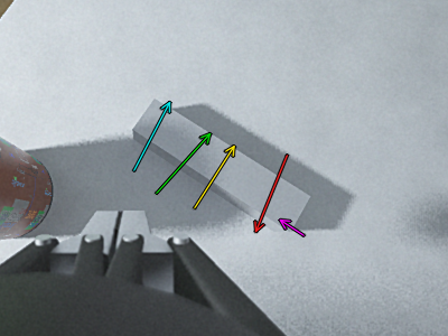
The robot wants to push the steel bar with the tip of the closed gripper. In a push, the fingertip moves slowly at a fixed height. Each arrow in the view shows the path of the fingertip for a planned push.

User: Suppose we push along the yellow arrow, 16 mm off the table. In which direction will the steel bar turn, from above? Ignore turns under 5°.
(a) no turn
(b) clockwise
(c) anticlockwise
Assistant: c
